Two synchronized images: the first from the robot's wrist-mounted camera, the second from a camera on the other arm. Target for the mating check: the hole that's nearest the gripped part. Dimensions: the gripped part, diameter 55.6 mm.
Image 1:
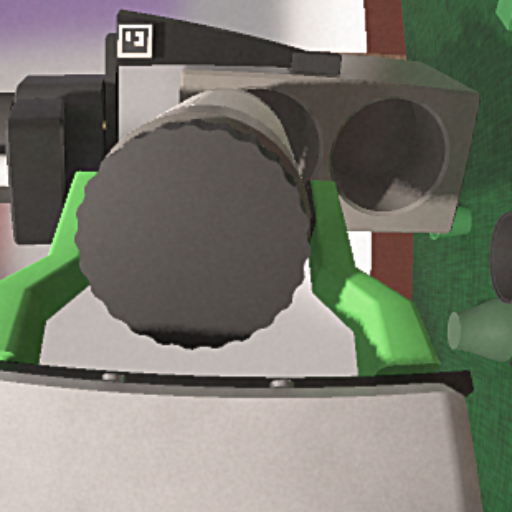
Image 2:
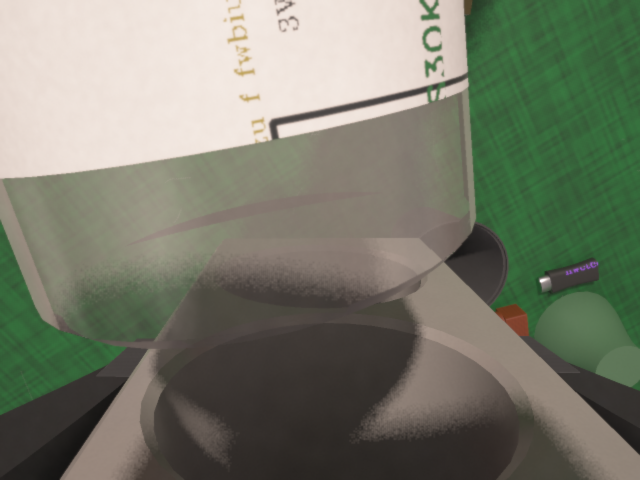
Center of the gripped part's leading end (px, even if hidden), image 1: (225,149)
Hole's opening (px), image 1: (257,151)
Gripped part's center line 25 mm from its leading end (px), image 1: (221,160)
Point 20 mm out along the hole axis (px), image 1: (261,165)
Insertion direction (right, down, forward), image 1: [0.01, -0.43, 0.90]
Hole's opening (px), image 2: (335,381)
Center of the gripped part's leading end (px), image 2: (264,245)
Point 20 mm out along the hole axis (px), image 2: (336,280)
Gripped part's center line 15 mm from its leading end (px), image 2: (240,134)
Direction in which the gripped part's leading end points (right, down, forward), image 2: [0.16, 0.93, 0.33]
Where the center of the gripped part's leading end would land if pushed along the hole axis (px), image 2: (268,442)
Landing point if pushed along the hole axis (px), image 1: (224,129)
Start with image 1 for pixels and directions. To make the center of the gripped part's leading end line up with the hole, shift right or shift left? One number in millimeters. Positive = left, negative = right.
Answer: -15.3
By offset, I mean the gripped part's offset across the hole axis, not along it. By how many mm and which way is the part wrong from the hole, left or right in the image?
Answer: 15.3 mm left
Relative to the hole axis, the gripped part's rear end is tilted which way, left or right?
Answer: Left
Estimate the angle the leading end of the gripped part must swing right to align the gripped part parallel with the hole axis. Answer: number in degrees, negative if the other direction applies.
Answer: -3
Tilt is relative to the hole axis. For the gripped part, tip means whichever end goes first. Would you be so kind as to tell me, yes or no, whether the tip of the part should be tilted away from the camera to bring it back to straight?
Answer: No
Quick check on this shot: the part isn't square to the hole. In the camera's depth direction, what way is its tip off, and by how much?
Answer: Away from the camera, 11°
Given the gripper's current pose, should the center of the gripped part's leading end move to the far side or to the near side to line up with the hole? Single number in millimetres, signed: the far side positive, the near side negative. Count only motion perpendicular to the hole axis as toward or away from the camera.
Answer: 14.6
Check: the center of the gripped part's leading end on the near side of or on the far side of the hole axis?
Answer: Near side
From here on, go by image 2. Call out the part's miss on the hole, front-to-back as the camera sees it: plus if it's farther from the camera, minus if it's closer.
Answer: -18.0 mm
